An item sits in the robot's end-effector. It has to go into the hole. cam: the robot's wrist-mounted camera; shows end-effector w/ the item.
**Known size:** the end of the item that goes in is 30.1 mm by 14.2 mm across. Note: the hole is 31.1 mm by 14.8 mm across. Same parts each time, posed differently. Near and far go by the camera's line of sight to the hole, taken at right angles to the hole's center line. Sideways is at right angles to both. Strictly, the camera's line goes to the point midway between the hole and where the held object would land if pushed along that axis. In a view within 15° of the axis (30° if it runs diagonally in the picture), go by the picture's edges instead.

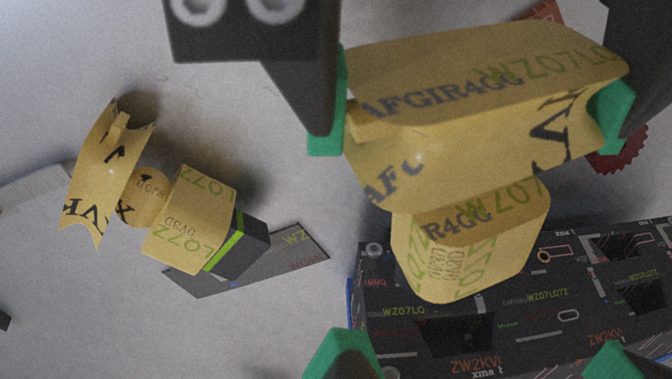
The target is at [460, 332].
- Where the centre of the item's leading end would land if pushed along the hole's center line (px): [429, 323]

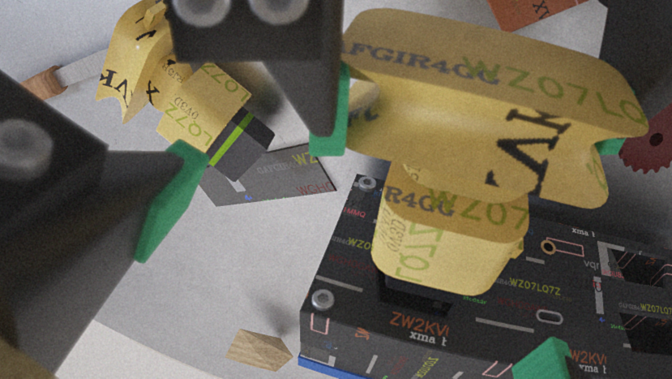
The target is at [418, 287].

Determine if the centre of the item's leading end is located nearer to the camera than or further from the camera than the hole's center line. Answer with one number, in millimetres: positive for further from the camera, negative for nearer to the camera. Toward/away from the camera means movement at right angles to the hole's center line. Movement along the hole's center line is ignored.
-0.2

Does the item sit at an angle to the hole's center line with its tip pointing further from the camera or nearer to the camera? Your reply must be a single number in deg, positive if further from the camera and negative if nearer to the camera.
0
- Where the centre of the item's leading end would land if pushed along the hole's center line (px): [418, 288]

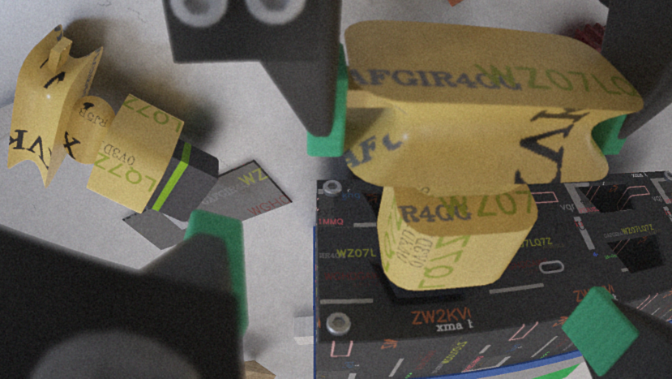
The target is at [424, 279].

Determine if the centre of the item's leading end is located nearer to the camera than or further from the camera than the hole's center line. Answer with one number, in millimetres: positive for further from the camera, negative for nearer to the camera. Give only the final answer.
0.0

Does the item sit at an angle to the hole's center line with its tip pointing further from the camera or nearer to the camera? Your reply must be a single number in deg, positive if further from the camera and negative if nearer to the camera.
0
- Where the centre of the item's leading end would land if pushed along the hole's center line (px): [424, 279]

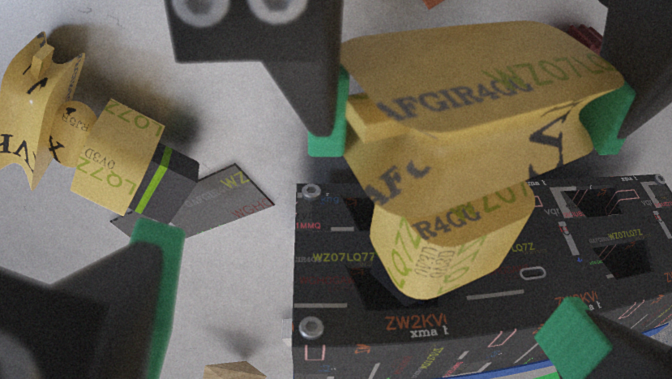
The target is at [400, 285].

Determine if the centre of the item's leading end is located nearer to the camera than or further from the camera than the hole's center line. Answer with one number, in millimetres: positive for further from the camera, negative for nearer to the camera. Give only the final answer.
3.7

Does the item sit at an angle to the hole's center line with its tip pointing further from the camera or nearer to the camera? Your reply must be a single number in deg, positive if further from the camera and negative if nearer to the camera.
0
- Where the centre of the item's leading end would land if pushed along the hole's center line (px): [421, 282]

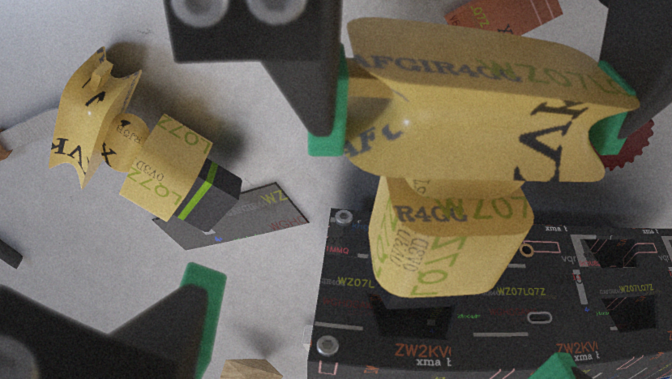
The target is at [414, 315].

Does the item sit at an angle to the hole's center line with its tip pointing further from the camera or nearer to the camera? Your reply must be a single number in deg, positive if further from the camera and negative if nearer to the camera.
-5
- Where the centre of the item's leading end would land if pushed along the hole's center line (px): [405, 313]

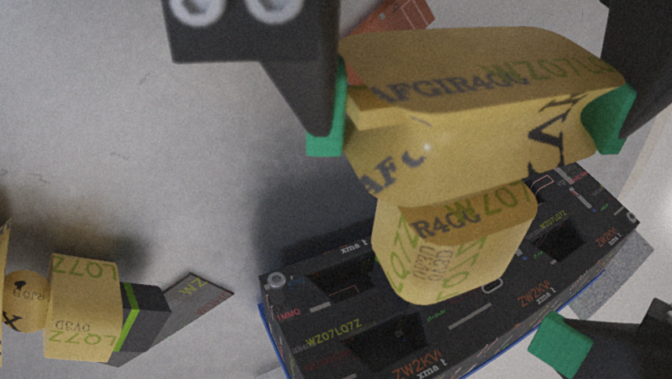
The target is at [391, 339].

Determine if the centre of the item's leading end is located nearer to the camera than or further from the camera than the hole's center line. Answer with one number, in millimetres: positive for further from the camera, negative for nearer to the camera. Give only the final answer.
7.3

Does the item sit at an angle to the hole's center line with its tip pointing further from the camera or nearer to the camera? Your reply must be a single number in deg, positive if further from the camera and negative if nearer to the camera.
-2
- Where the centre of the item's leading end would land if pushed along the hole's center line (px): [407, 325]
